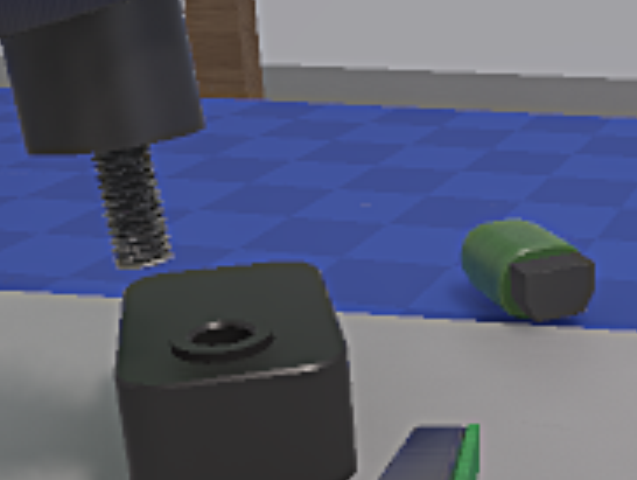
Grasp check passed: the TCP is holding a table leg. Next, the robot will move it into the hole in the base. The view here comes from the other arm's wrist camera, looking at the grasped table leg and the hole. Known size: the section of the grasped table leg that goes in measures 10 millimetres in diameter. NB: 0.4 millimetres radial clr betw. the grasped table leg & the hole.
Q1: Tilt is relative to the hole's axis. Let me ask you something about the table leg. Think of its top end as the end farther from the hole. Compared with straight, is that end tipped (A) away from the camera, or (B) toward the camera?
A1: A
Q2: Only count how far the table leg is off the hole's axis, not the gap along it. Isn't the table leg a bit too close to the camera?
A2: Yes
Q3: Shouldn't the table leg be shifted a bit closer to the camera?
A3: No
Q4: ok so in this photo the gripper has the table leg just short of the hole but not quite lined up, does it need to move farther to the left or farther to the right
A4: farther to the right
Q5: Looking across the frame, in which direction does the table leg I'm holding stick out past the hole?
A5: To the left.
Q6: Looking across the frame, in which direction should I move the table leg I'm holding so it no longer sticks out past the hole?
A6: To the right.
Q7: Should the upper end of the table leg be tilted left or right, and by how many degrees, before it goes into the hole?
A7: Right, 4 degrees
